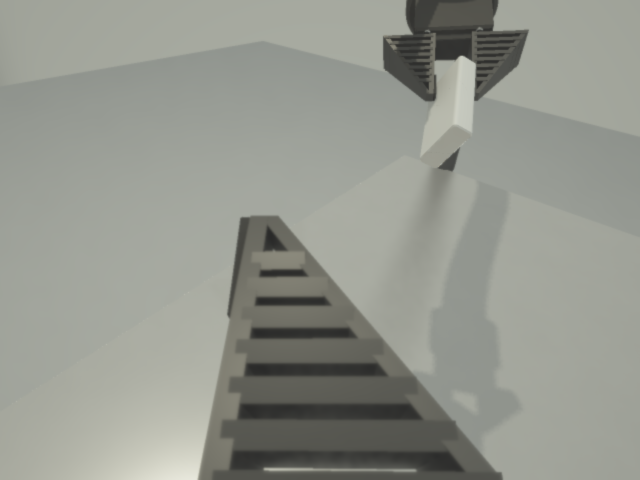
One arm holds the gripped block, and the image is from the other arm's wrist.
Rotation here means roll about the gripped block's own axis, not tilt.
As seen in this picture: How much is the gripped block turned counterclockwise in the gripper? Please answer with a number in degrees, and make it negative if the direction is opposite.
-31
